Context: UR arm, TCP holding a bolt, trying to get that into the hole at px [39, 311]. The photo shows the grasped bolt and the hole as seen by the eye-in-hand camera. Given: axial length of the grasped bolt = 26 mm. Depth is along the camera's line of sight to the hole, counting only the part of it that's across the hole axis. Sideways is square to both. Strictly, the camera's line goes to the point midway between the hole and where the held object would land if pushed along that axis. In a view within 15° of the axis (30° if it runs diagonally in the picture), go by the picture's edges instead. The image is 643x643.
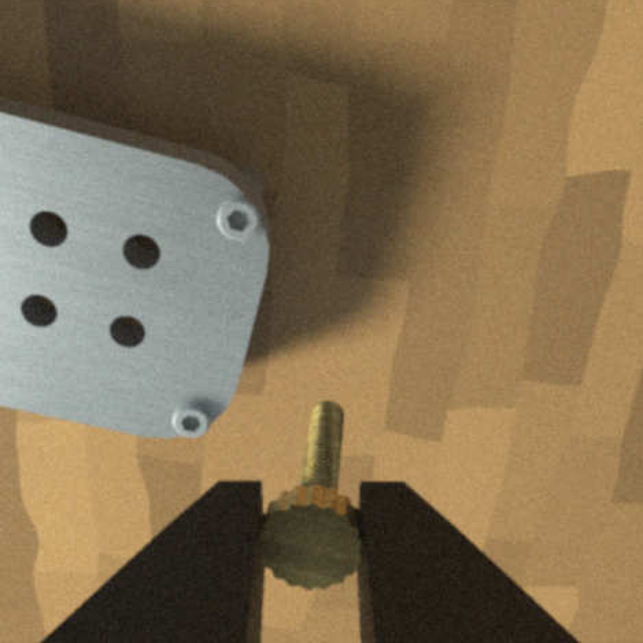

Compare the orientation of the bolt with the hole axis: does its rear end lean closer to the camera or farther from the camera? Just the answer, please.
Closer
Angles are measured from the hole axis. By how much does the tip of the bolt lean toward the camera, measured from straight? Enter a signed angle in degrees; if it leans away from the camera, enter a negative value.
-3°
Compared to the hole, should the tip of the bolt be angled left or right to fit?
Left.
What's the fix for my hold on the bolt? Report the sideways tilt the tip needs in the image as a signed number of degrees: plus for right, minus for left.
-6°
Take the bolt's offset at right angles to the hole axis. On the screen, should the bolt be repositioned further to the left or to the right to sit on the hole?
It should be repositioned further to the left.
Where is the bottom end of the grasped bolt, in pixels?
[328, 414]
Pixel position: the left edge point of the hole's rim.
[21, 305]
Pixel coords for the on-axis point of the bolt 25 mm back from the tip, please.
[311, 541]
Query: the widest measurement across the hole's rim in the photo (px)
38 px
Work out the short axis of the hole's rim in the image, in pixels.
31 px
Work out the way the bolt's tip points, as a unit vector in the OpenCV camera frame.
[0.07, -0.41, 0.91]
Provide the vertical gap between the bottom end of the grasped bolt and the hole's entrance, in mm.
24.4 mm
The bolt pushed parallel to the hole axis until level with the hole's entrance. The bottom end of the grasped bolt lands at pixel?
[325, 325]
